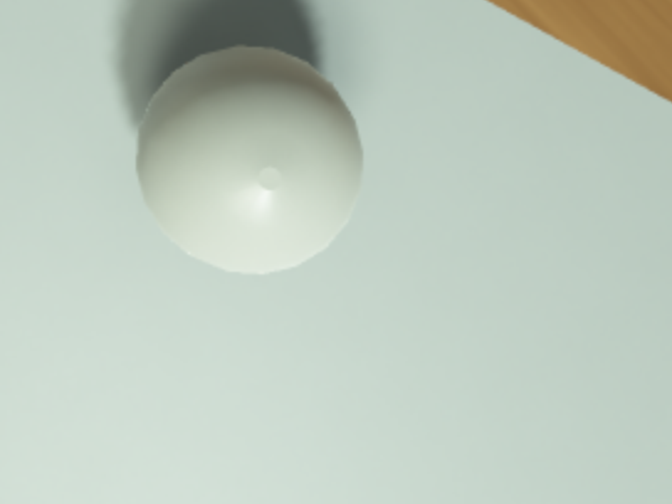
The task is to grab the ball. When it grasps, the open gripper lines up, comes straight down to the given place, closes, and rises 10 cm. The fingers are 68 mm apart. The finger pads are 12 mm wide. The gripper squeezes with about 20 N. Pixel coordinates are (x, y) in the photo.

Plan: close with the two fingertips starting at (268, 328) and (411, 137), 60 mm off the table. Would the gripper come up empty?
Yes
